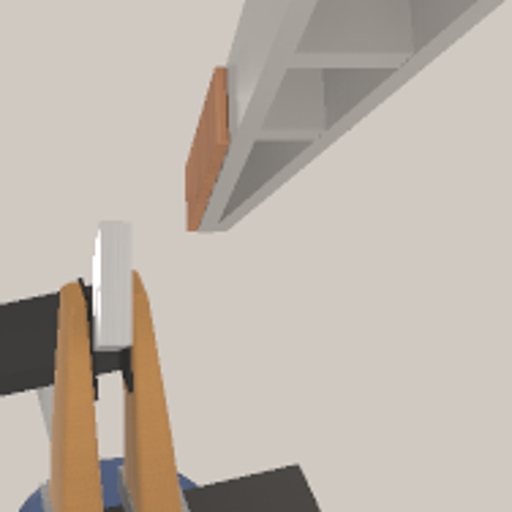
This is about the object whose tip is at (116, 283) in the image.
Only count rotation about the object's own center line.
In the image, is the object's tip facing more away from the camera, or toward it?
toward

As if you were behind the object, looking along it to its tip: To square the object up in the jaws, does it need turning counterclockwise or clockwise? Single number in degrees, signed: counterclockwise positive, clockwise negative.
-12

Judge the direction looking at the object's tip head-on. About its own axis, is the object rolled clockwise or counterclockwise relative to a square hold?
clockwise

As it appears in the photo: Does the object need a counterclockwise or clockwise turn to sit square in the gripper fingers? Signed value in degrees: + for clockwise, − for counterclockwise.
-12

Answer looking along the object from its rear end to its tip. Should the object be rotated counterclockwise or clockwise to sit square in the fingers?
clockwise
